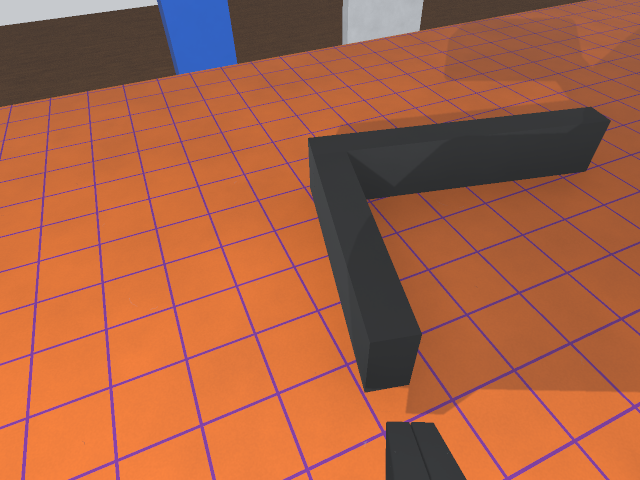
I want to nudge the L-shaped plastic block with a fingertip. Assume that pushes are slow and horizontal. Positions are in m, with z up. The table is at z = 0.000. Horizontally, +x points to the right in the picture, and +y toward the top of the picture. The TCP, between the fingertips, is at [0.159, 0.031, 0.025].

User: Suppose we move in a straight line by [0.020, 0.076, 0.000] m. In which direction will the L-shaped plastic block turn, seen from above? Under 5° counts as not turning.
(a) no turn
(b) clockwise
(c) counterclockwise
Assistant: a

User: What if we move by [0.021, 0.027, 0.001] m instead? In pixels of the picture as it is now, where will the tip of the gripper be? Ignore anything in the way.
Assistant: [462, 364]
